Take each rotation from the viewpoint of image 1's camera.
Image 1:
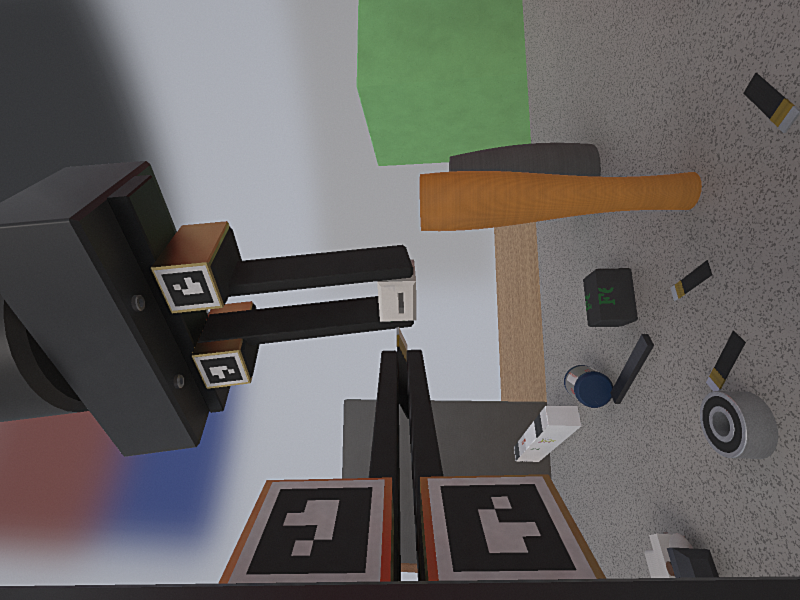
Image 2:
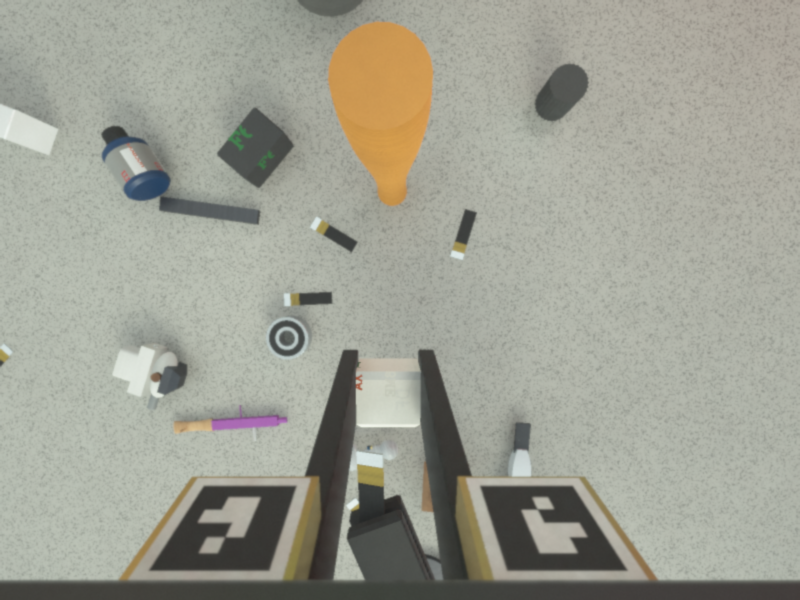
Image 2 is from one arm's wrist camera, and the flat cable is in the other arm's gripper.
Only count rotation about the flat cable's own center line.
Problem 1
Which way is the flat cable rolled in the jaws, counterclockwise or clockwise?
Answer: Counterclockwise
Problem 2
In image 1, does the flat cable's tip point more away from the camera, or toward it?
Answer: Away
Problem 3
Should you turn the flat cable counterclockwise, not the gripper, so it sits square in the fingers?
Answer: No
